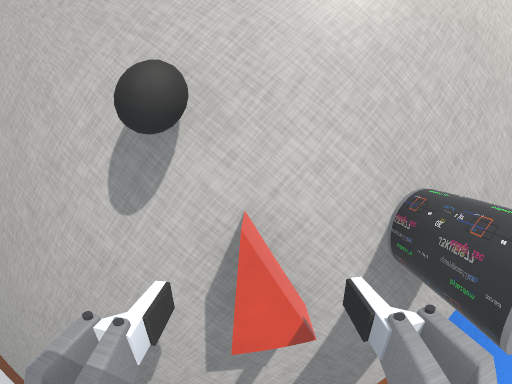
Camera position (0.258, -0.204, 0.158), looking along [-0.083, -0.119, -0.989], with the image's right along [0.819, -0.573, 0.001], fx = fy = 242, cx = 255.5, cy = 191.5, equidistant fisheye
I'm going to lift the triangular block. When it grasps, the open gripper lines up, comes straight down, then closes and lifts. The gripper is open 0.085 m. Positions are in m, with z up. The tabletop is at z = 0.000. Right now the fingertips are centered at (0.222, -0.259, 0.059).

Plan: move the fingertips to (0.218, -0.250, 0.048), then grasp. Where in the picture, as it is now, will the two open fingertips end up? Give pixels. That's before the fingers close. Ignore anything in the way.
(163, 275) and (324, 275)

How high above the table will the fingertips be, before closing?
0.048 m

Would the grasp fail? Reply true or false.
true
